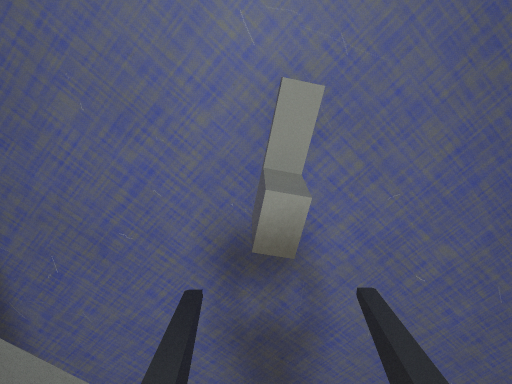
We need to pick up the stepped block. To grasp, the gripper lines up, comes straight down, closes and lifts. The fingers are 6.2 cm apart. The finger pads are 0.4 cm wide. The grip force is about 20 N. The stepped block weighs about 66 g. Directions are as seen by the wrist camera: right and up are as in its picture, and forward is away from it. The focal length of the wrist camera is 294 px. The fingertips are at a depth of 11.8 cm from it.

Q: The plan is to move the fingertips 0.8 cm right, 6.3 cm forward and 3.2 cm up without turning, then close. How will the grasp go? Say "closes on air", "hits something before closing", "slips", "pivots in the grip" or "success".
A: success

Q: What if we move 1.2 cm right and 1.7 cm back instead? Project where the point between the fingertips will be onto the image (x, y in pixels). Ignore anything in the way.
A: (318, 307)

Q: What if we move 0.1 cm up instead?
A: (279, 289)

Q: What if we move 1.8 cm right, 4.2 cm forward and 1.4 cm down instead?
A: (307, 290)

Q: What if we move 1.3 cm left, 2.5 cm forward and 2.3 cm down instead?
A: (249, 321)

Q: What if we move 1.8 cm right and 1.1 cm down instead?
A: (324, 319)

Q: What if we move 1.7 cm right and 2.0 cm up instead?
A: (322, 242)

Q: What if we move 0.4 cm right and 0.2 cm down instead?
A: (290, 297)

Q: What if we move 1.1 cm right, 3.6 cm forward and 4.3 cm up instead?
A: (295, 187)
